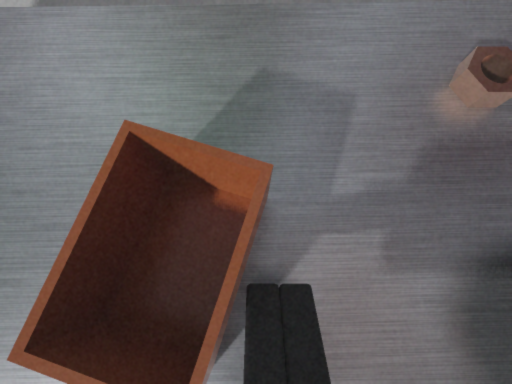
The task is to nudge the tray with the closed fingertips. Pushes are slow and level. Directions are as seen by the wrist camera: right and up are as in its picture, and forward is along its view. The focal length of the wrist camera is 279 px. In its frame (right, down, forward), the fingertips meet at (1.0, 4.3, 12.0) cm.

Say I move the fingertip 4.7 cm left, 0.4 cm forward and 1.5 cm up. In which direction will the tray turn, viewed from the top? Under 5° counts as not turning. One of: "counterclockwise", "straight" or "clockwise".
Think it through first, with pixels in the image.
The push goes from (278, 291) to (172, 254).
In the image, it goes mostly left.
The center of mass is at (176, 256). Projected to the push's height, it's at (170, 256).
The push's line passes through the center of mass.
Pushing left, through the center of mass, slides it with almost no turn.
Answer: straight

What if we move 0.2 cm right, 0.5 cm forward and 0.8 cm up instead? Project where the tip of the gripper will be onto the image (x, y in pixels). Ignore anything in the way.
(282, 270)

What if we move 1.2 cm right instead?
(306, 291)

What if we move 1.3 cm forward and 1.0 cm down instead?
(275, 302)

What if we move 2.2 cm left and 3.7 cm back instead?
(213, 336)
